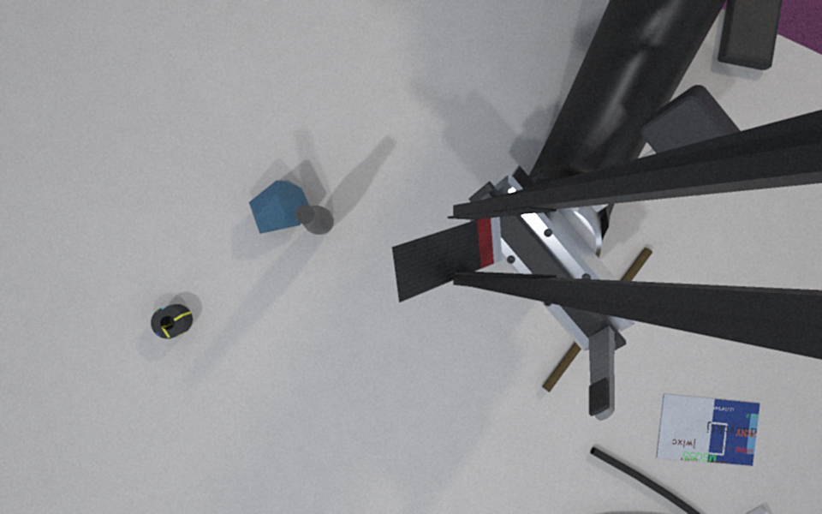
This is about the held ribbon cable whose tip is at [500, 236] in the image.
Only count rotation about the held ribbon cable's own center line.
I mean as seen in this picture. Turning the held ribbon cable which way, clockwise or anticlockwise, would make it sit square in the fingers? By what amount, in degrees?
Anticlockwise, 8 degrees
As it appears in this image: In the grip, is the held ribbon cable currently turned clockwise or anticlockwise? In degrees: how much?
Clockwise, 8 degrees
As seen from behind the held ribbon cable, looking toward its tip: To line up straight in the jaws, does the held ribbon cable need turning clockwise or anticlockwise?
Anticlockwise
